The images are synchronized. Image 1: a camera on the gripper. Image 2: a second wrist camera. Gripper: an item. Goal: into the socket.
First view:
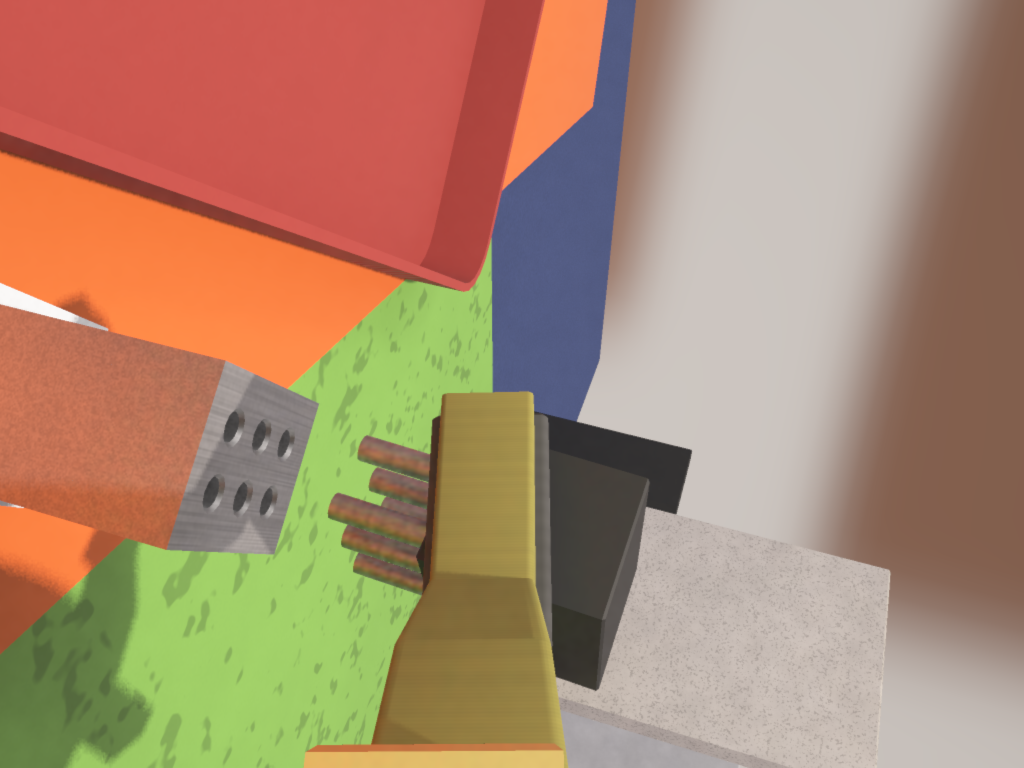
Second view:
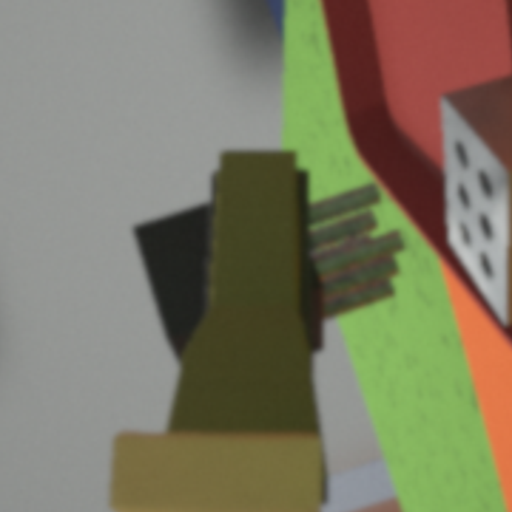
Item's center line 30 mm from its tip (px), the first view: (593,581)
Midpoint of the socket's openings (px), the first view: (252,467)
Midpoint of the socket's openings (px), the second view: (474,211)

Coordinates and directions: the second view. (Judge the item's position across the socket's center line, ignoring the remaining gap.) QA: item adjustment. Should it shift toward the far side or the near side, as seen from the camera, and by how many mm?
Far side, 1.4 mm
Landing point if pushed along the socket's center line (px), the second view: (477,211)
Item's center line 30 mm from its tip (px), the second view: (187,308)
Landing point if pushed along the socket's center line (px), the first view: (252,476)
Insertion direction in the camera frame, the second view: [0.95, -0.27, 0.12]
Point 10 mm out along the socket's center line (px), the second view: (413,231)
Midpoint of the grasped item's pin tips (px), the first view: (360,506)
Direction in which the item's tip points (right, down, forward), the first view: [-0.94, -0.26, 0.22]

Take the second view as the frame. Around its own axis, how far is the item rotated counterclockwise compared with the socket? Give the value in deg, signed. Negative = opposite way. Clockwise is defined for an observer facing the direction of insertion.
-23

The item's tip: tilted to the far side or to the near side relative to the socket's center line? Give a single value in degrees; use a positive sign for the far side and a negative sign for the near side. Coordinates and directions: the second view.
1
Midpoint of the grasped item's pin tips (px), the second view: (385,241)
